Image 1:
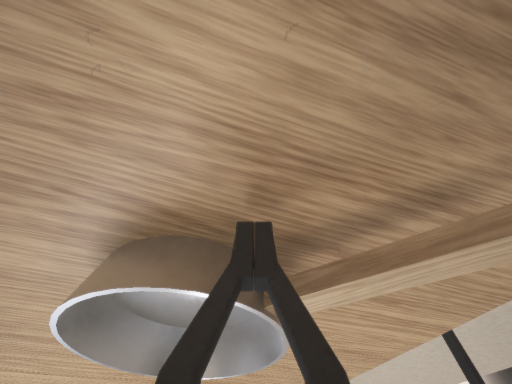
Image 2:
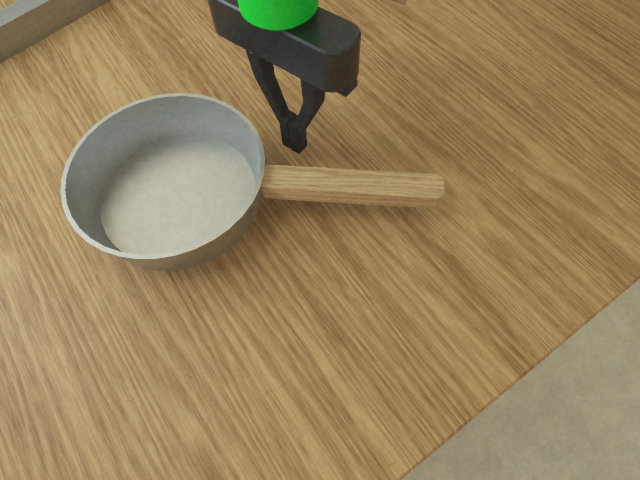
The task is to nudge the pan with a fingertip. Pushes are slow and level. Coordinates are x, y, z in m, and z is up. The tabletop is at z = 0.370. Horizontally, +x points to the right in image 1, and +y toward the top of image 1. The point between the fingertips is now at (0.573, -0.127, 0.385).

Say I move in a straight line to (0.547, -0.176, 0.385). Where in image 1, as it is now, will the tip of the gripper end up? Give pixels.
(216, 280)

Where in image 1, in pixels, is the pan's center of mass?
(196, 304)

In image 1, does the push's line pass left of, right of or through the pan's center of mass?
Through it

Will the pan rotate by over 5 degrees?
No
